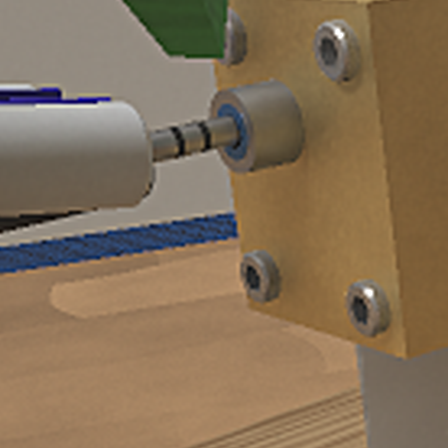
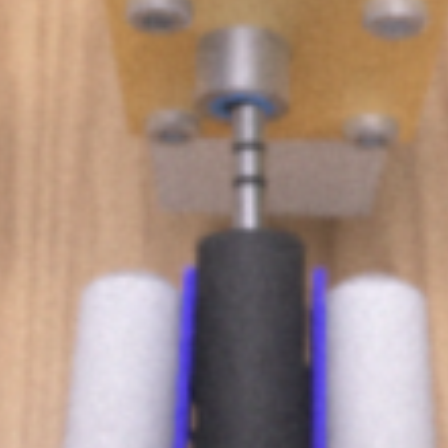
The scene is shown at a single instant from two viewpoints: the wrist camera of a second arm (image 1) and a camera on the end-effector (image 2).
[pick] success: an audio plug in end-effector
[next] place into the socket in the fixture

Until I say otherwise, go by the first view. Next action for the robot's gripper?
Tilt the audio plug's back end 2.0 degrees away from the camera, pivoting on its tip. Shift the audio plug 0.8 mm away from the camera. Then slide it straight in.
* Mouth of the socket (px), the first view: (232, 132)
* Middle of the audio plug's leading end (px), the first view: (233, 129)
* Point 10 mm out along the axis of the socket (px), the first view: (156, 148)
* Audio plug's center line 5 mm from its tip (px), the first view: (197, 137)
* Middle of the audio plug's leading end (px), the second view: (248, 108)
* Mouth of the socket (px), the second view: (241, 107)
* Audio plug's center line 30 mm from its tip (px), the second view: (251, 425)
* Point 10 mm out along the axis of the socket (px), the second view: (238, 203)
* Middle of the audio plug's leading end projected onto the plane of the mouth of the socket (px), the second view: (248, 106)
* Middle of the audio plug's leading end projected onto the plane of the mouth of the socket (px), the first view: (234, 129)
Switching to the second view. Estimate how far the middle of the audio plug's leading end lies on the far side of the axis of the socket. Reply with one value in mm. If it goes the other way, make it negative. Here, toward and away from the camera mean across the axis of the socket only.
-0.4
